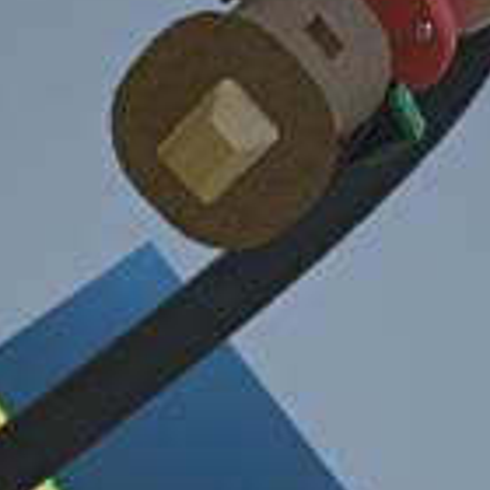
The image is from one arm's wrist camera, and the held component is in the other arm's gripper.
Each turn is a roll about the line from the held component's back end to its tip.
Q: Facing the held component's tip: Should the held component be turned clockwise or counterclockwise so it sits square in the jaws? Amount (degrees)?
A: Clockwise, 12.6°
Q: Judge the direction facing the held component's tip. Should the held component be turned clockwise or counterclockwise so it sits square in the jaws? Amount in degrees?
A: Clockwise, 12.6°
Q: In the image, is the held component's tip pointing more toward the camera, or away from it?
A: Toward
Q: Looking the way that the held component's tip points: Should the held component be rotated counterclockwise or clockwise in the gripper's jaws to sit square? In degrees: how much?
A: Counterclockwise, 12.6°
